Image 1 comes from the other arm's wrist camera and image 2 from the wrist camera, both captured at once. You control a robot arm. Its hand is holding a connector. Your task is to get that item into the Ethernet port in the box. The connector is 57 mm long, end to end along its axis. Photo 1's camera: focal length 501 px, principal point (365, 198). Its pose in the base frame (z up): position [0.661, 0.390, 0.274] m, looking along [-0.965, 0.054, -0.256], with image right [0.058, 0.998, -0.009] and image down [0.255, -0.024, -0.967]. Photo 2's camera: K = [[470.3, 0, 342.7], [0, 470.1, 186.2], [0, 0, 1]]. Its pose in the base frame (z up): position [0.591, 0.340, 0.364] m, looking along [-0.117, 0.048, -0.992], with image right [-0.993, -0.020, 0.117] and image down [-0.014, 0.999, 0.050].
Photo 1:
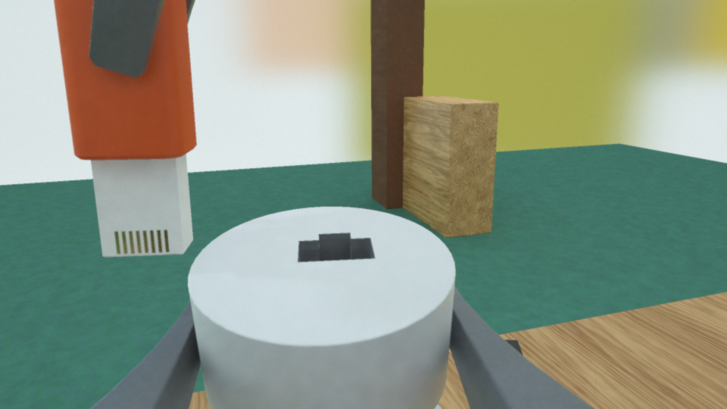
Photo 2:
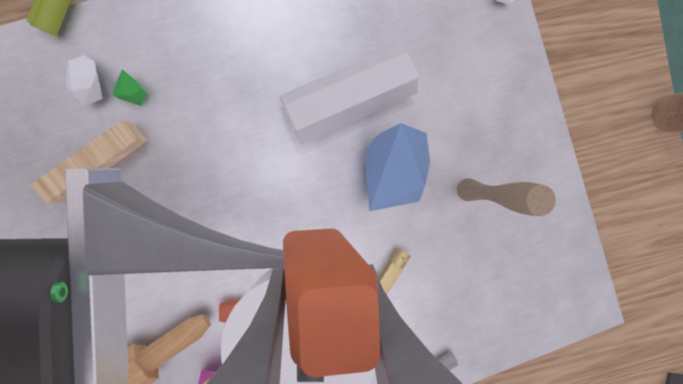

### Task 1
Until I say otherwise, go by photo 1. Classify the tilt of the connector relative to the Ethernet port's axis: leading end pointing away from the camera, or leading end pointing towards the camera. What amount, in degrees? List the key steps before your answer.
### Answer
If it were straight, the connector would be seen about 64° from end-on
It's seen about 73° from end-on
Its tail end leans 73 - 64 = 9° away from the camera, so its leading end points towards the camera
So: towards, 9°
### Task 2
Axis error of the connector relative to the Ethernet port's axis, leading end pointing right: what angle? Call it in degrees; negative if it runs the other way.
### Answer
-3
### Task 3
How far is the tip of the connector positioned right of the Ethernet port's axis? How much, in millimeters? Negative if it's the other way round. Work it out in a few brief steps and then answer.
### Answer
Leading end at (150, 249), Ethernet port at (335, 249)
Gap along the axis ≈ 1.3 mm
Pushed straight in, it lands at (151, 256)
Its miss has a component of 183.7 px left
Scale that way ≈ 6.49 px/mm
Offset = 183.7 / 6.49 = 28.3 mm
So: -28.3
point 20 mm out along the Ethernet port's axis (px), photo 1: (332, 128)
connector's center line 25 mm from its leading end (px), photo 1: (133, 84)
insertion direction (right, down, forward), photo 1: [0.00, 0.92, 0.39]
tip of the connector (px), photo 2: (309, 249)
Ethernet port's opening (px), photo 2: (310, 359)
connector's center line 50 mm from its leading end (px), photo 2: (333, 314)
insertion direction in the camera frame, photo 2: [0.03, -0.05, 1.00]
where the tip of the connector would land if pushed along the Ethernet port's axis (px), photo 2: (309, 248)
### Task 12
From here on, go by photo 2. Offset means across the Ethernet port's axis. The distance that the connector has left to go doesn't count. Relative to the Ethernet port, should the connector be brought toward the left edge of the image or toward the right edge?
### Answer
It should be brought toward the right edge.
